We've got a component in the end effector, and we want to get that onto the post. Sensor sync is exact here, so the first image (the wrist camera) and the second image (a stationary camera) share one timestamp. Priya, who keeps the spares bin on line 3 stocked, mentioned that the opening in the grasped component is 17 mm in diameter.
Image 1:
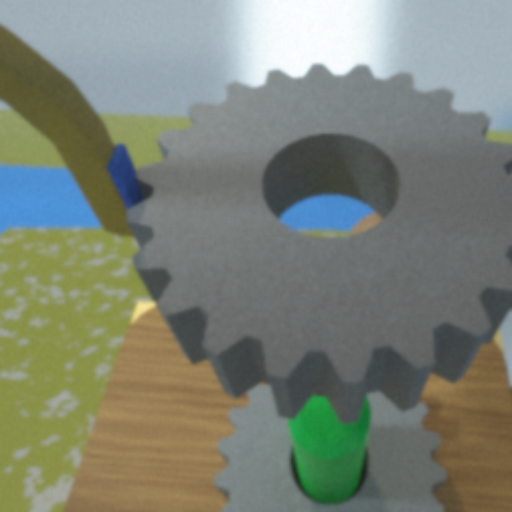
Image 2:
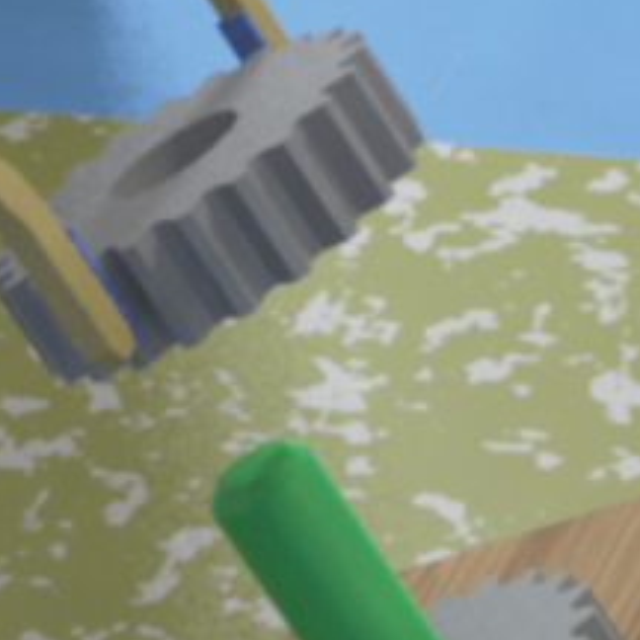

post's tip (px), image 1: (329, 407)
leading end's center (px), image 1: (330, 240)
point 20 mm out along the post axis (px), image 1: (328, 358)
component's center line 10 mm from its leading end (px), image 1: (330, 195)
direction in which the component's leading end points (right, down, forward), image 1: [0.03, 0.65, 0.76]
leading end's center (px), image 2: (235, 248)
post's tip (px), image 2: (250, 465)
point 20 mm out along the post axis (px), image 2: (155, 325)
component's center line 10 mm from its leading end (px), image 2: (186, 175)
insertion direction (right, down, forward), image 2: [0.55, 0.81, 0.19]
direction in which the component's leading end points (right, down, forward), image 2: [0.55, 0.81, 0.19]
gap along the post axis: 24.7 mm
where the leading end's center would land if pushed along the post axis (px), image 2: (354, 426)
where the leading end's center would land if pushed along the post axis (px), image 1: (330, 319)

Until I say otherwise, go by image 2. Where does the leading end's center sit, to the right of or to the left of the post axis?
right

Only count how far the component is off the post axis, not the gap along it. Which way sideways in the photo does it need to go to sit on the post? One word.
left

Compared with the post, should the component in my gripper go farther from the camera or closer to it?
It should go farther from the camera.

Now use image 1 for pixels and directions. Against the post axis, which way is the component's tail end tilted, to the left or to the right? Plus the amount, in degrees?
0 deg
